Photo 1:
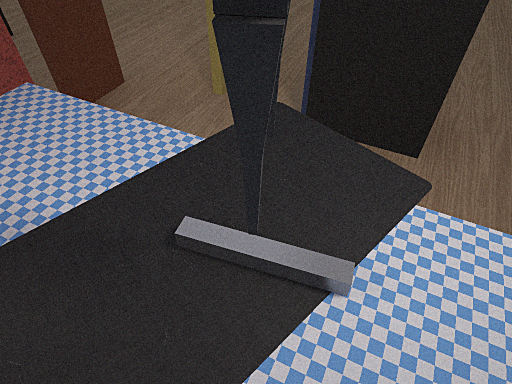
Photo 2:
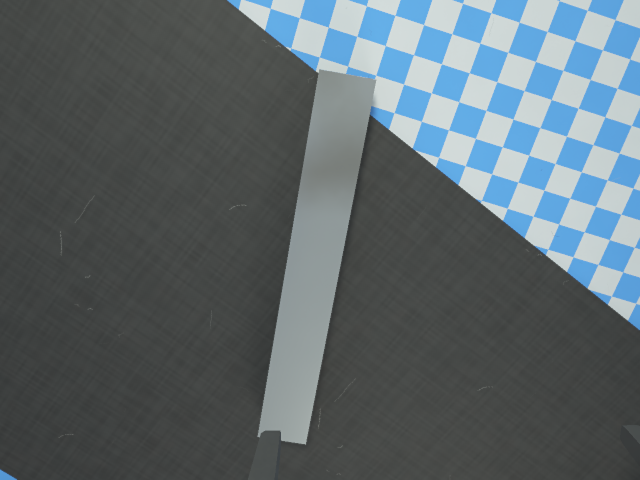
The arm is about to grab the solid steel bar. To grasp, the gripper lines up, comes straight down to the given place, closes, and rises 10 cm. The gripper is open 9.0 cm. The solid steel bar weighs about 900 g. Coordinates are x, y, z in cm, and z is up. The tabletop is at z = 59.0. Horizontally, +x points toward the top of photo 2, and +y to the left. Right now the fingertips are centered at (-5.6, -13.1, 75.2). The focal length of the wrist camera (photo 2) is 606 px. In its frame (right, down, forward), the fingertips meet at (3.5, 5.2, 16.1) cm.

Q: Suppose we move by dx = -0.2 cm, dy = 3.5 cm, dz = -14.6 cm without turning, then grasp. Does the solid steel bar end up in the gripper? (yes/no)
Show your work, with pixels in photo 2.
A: Open fingertips: (230, 267) and (411, 264)
Their height above the table: 1.5 cm
Way in: clear.
The fingers overlap it by 0.8 cm from their tips.
Width at the pads: 2.7 cm
Once gripped, the pads press on it about 10° from head-on.
Weight: about 900 g
Center of mass: (312, 266), 0.2 cm horizontally from the middle of where it's gripped
The pads can hold that.
Answer: yes
